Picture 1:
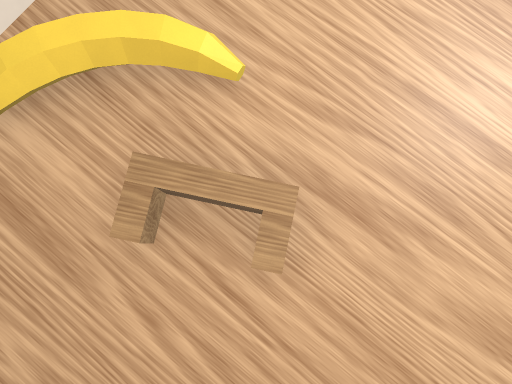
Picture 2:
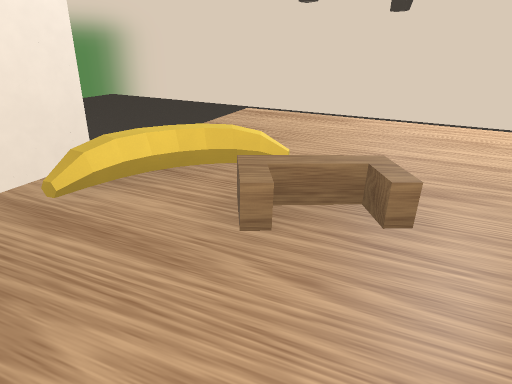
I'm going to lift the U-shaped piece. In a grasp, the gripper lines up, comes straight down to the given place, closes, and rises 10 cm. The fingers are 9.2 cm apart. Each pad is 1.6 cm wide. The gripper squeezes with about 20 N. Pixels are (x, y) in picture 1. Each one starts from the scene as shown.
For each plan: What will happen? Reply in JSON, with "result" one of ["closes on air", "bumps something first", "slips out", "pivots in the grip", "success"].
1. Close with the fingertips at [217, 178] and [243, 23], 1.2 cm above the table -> {"result": "bumps something first"}
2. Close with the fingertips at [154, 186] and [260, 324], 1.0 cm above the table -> {"result": "bumps something first"}
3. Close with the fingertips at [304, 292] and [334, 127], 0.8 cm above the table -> {"result": "closes on air"}
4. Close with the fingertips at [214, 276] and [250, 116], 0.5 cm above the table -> {"result": "success"}
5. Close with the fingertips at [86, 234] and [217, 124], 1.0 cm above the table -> {"result": "slips out"}
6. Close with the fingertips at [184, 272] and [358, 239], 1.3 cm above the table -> {"result": "success"}
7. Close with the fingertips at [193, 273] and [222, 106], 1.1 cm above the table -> {"result": "success"}
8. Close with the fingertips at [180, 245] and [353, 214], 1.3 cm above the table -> {"result": "success"}
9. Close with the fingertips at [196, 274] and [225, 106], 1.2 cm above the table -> {"result": "success"}
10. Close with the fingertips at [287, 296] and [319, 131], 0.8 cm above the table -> {"result": "slips out"}
